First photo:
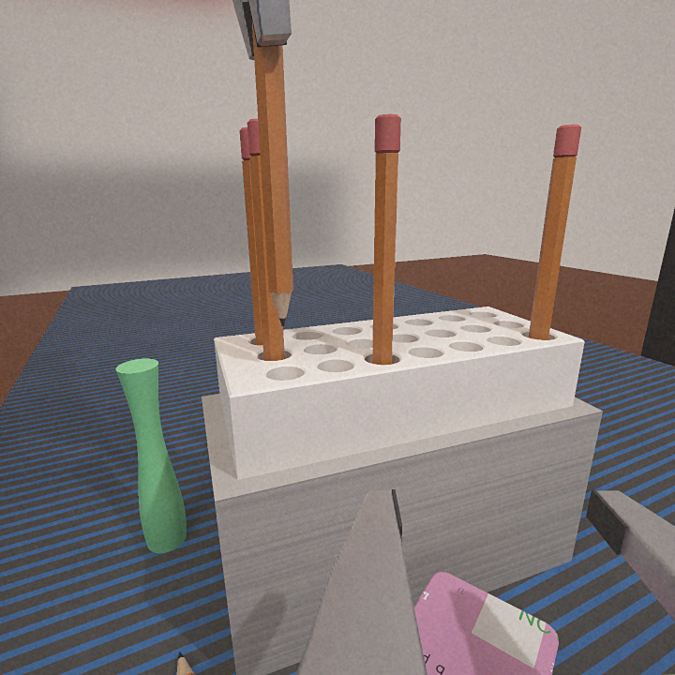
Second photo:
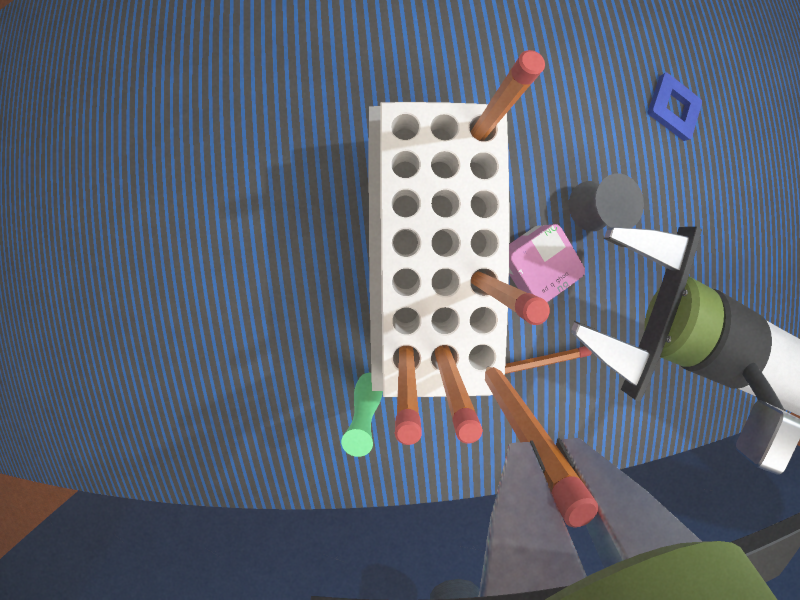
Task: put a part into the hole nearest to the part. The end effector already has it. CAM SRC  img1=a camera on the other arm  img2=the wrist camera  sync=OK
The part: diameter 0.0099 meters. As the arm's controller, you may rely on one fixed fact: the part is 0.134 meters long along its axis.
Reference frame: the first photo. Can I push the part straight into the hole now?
Yes. It's lined up and straight, so guide it straight in.

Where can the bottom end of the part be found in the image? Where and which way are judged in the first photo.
(283, 325)

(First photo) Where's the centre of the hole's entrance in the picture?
(285, 371)

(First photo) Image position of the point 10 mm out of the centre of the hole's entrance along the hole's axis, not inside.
(284, 349)

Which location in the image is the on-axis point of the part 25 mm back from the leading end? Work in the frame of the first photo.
(279, 264)

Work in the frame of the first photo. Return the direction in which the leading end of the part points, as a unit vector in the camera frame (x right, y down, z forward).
[0.01, 0.95, 0.32]

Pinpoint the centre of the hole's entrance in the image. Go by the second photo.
(481, 357)

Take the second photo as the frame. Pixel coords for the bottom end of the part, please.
(487, 367)

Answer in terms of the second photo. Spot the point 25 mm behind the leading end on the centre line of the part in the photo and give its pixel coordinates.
(497, 382)

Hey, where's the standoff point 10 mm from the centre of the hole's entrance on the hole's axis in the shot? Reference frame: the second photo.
(485, 362)

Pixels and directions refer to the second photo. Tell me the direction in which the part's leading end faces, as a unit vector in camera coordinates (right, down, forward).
[-0.01, -0.15, 0.99]

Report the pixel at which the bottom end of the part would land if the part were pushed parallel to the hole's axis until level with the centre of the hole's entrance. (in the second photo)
(480, 357)

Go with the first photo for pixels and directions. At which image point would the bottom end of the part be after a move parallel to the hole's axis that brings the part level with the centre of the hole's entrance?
(285, 371)
